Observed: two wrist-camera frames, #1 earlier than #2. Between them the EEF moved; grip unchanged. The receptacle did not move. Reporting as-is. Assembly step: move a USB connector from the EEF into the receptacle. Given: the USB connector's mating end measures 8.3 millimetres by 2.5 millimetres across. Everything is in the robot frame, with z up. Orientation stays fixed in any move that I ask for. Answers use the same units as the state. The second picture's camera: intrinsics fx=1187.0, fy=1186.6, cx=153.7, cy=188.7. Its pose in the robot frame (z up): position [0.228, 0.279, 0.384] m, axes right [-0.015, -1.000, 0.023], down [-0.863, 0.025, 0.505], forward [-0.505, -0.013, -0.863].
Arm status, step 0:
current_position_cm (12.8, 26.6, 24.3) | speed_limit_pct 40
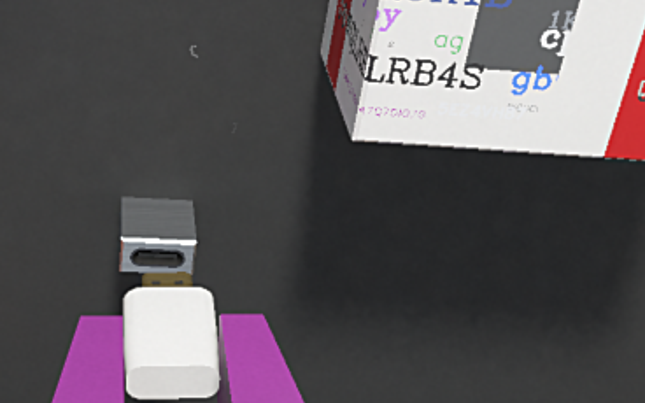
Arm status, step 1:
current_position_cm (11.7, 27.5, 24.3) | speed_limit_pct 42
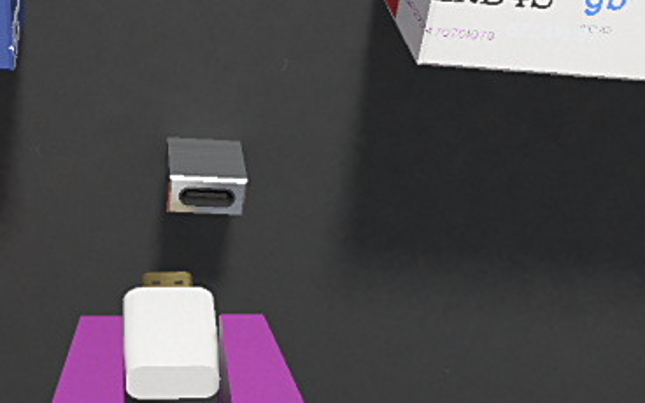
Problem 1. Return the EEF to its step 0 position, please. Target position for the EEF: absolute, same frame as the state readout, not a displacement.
(12.8, 26.6, 24.3)
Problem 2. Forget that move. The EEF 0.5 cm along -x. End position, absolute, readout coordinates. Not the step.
(11.2, 27.5, 24.3)
